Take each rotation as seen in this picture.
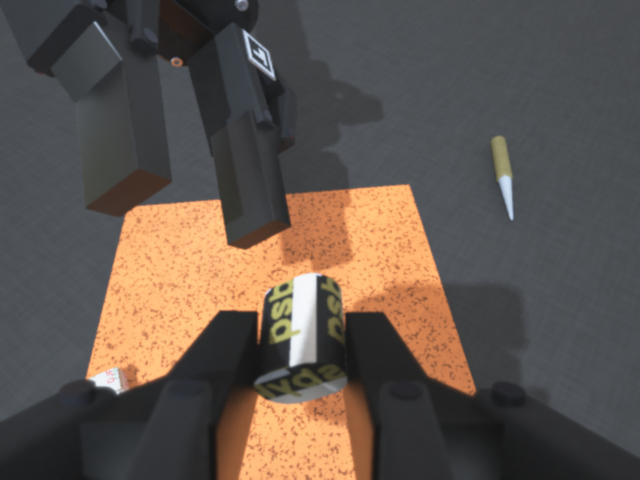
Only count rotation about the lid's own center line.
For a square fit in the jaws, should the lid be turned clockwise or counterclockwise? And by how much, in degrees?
Clockwise, 32°
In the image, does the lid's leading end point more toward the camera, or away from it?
Away
